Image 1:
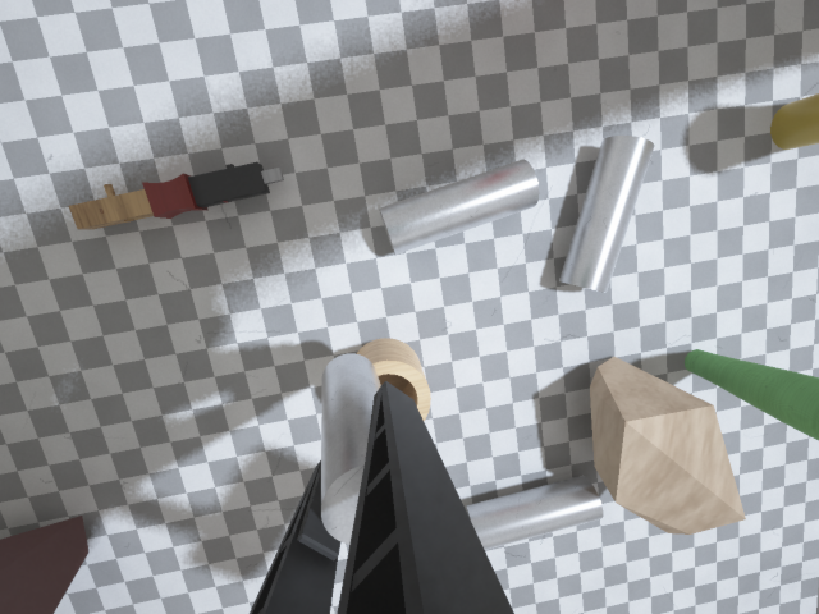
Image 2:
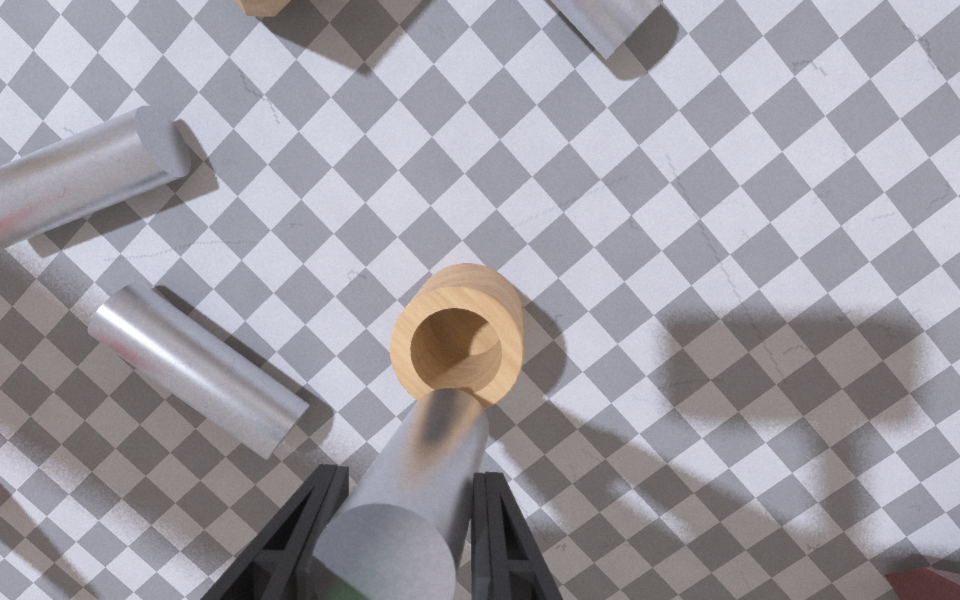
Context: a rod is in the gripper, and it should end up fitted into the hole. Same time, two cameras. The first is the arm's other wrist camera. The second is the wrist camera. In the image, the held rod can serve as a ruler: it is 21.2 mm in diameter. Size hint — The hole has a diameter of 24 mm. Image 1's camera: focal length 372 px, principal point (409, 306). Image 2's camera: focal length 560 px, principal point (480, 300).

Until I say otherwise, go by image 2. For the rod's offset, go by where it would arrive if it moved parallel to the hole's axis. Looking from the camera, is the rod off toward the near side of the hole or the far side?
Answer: Far side

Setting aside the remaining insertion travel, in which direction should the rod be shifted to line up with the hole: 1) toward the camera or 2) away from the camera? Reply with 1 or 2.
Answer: 1

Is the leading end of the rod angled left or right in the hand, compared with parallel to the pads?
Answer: right
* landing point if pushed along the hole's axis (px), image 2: (450, 420)
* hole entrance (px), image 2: (455, 352)
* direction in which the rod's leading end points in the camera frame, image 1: [-0.22, -0.24, 0.95]
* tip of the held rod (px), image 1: (349, 379)
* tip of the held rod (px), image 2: (448, 427)

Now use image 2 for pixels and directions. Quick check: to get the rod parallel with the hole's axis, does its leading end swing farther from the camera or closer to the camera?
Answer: closer

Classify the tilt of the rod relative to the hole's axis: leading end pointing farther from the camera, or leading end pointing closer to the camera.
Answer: farther
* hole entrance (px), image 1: (388, 401)

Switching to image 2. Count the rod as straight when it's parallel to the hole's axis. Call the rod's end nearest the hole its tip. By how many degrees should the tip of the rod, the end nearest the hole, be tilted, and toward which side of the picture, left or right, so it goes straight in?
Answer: 3° to the left
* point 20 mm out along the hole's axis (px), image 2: (446, 382)
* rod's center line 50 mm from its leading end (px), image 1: (363, 460)
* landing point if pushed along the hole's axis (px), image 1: (350, 375)
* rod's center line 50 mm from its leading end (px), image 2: (406, 521)
